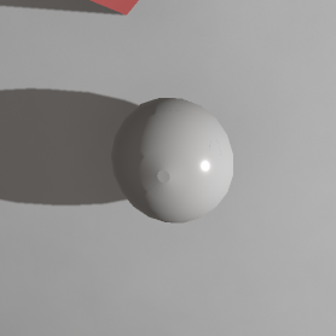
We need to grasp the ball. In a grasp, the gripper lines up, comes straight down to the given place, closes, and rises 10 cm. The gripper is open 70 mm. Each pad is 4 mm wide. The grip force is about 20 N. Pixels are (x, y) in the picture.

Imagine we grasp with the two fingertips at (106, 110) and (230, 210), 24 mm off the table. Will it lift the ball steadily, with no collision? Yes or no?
Yes
